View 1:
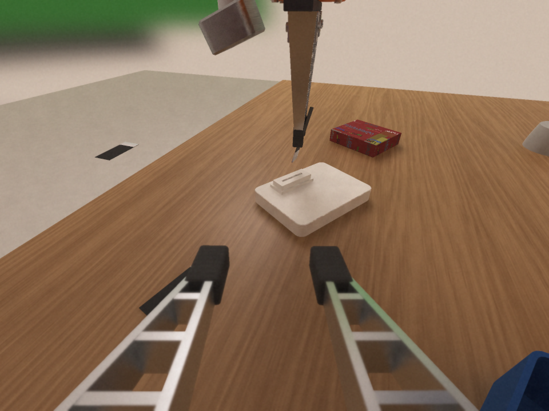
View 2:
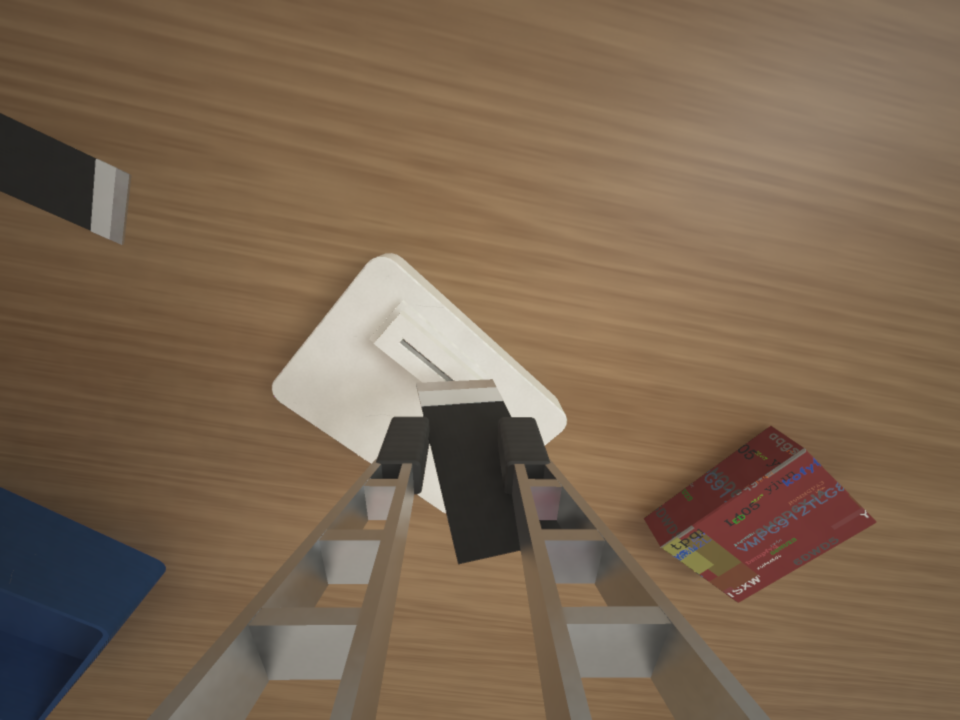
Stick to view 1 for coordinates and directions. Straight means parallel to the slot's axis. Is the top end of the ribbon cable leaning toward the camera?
No
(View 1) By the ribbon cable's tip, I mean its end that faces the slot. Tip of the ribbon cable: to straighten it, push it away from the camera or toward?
Away
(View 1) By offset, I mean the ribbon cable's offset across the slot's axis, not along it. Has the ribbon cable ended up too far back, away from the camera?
Yes
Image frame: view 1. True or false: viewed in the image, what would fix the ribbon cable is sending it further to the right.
False
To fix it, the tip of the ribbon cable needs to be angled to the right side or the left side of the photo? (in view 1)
It needs to be angled to the right side.
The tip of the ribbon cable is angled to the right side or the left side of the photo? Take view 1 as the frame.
It is angled to the left side.
